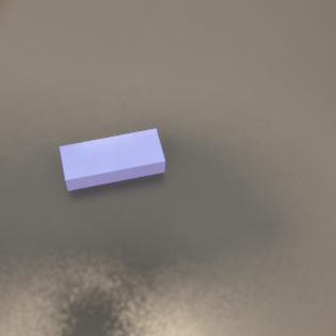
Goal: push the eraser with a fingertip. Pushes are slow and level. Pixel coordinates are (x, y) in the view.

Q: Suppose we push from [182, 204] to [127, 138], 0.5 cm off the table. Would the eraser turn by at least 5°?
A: Yes.
